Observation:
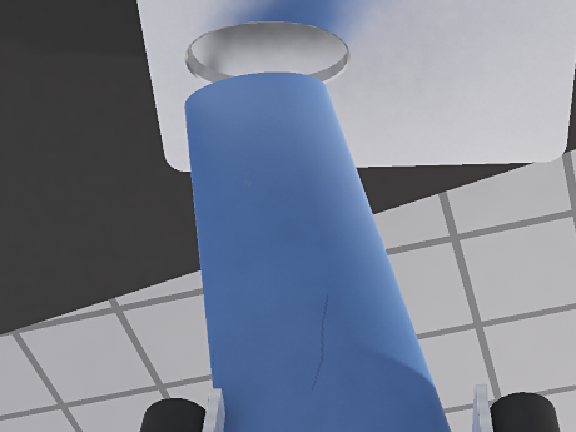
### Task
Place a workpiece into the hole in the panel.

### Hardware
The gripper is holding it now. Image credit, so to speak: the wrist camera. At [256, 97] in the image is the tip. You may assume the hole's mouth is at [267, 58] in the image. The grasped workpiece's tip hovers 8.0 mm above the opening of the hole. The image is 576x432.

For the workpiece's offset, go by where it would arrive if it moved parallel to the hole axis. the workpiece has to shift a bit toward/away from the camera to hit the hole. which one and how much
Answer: toward, 5.5 mm
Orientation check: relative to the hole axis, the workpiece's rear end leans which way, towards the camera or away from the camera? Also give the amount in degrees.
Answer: Towards, 3°
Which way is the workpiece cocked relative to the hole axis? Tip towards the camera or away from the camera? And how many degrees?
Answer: Away, 3°
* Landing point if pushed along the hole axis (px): [259, 79]
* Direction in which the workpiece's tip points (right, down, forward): [-0.19, -0.56, 0.80]
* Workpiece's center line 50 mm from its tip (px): [288, 235]
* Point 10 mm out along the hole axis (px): [263, 80]
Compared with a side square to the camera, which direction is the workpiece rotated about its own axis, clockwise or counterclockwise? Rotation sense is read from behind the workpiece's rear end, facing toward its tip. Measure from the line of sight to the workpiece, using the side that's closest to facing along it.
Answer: Clockwise
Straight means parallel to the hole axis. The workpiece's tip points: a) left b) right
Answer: a
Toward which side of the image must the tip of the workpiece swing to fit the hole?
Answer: Right
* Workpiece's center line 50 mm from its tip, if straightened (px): [230, 240]
